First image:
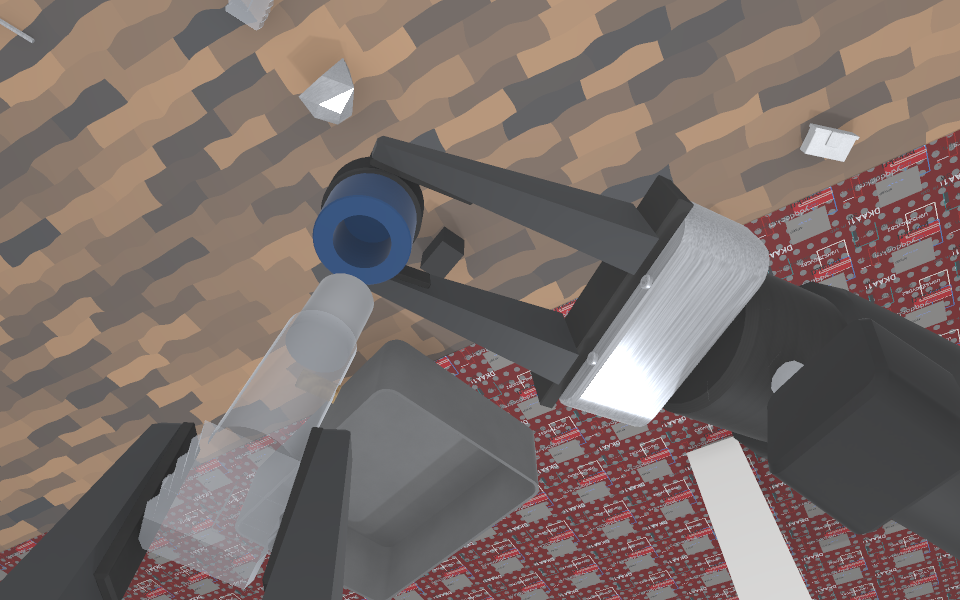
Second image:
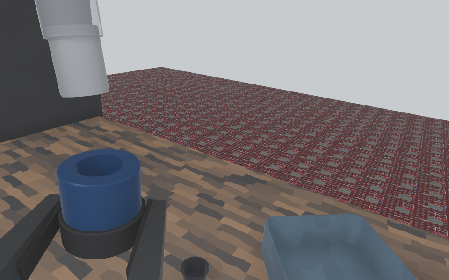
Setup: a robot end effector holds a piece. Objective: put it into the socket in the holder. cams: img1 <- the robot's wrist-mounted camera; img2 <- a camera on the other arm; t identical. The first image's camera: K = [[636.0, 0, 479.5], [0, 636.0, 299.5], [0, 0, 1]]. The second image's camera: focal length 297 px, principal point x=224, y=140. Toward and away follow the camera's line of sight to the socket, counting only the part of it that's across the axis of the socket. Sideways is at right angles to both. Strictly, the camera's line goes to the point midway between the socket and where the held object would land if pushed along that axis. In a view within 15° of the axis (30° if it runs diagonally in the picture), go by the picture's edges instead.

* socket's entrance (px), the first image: x=362, y=242
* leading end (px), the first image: x=346, y=296
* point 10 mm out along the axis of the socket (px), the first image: x=356, y=258
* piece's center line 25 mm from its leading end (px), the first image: x=308, y=362
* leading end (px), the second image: x=85, y=93
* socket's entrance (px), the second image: x=100, y=165
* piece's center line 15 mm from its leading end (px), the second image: x=75, y=44
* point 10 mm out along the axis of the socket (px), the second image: x=98, y=139
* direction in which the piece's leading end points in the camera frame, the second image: [0.07, 0.96, 0.29]
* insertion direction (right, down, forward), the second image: [-0.09, 0.92, 0.39]
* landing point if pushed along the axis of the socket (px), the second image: x=92, y=166
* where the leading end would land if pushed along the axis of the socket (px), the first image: x=362, y=250

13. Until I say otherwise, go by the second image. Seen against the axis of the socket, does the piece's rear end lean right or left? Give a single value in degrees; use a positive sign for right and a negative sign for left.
-6

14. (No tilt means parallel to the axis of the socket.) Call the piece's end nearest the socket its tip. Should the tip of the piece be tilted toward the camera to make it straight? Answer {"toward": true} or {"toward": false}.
{"toward": false}
